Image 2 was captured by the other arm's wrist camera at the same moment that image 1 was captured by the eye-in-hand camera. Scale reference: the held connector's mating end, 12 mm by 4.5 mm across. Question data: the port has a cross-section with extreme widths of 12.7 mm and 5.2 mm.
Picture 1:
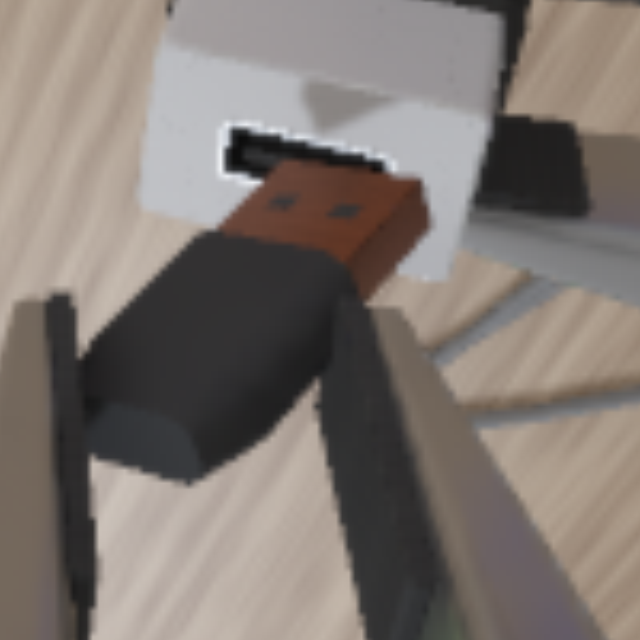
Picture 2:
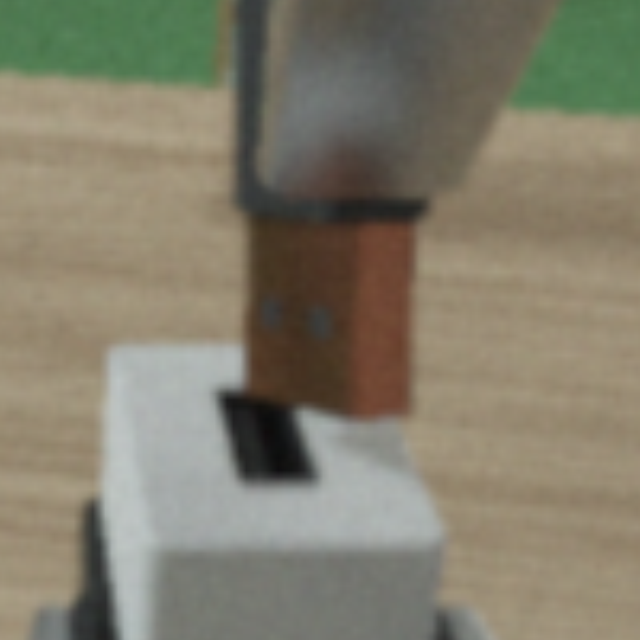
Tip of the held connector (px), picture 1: (357, 191)
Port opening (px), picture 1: (304, 166)
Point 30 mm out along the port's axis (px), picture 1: (228, 446)
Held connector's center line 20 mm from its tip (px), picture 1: (218, 342)
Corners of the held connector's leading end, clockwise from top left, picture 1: (283, 157), (423, 176), (434, 227), (295, 206)
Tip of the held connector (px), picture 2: (324, 406)
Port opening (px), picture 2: (264, 433)
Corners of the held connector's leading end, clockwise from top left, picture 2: (241, 395), (300, 390), (413, 418), (351, 424)
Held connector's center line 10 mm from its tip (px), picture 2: (327, 247)
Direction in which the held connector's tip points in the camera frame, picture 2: [0.01, 0.99, 0.12]
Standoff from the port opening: 5 mm
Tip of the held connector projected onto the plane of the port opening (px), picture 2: (317, 468)
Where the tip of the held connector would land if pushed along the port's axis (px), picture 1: (366, 154)
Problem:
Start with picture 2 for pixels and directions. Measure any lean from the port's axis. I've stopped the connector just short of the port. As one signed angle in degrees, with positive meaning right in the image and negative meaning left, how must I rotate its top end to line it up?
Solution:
4.7°
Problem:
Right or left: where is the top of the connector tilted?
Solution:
left
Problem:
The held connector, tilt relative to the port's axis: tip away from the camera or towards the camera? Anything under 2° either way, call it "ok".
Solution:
Towards
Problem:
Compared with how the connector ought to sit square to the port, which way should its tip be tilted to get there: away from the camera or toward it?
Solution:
Away from the camera
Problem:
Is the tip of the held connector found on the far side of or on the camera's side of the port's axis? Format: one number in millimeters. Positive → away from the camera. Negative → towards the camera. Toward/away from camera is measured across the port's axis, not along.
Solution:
-4
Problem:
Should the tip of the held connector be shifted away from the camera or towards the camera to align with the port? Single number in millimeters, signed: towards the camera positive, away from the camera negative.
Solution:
-4
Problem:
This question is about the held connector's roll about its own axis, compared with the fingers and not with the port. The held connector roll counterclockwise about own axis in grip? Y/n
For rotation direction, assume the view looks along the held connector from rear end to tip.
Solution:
Yes
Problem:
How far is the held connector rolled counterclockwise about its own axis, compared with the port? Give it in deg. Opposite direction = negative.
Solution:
23.0
